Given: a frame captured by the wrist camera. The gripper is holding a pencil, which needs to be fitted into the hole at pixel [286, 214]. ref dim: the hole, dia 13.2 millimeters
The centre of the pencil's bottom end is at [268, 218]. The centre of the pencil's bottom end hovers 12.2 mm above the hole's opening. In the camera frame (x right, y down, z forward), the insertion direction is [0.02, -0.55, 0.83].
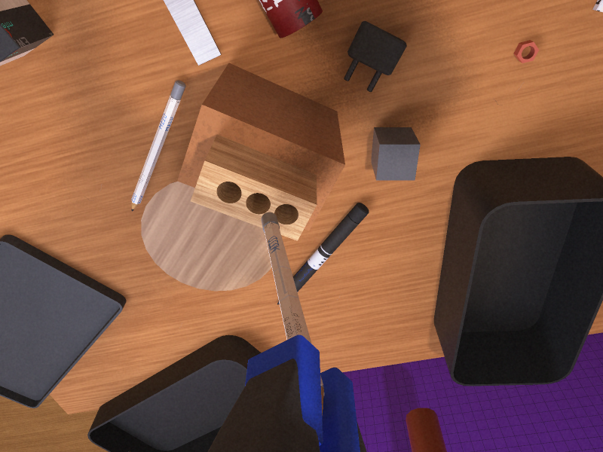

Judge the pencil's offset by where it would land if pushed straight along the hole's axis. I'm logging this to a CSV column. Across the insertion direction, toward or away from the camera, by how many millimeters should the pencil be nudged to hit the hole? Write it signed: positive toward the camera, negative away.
-4.0

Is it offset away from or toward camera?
Toward

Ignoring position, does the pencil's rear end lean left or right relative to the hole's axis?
right

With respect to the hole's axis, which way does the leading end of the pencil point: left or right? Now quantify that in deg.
10° left

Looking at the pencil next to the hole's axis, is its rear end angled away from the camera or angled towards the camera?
towards

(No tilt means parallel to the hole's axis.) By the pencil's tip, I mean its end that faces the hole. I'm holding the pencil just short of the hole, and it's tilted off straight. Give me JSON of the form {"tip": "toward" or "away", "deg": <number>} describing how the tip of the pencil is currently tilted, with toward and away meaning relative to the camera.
{"tip": "away", "deg": 9}
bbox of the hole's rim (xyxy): [274, 204, 298, 224]
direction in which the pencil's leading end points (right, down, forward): [-0.17, -0.43, 0.89]
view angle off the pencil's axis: 25°
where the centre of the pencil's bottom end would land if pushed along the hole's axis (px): [270, 206]
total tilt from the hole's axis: 13°
